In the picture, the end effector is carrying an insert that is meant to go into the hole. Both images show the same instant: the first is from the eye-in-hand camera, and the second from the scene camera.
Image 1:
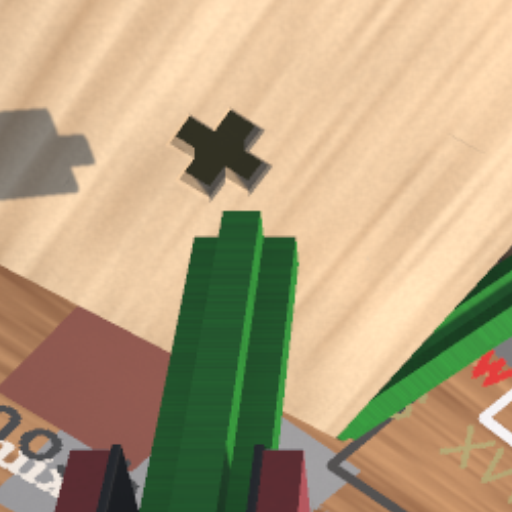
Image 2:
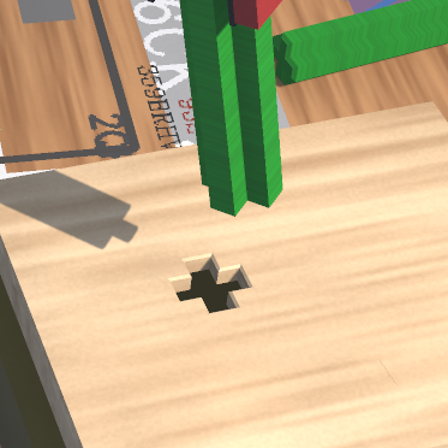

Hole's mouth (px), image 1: (219, 155)
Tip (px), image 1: (247, 246)
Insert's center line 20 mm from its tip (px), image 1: (229, 362)
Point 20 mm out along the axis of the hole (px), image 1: (218, 231)
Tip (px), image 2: (242, 190)
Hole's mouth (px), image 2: (210, 282)
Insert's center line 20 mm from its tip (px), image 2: (233, 97)
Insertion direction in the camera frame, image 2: [0.00, 0.67, 0.74]
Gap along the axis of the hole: 23.3 mm
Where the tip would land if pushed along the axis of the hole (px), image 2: (226, 292)
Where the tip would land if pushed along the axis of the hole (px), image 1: (245, 156)
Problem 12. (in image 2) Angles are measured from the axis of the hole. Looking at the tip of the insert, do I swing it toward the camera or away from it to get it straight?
Toward
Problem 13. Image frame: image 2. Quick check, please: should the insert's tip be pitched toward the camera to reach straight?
Yes
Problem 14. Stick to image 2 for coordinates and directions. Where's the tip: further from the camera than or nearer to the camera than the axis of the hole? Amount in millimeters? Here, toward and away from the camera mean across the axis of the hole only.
Nearer, 1.7 mm
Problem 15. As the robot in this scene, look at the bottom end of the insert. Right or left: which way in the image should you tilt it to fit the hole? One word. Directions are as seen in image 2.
left
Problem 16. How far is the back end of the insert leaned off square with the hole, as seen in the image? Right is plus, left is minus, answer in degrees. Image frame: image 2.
-10°
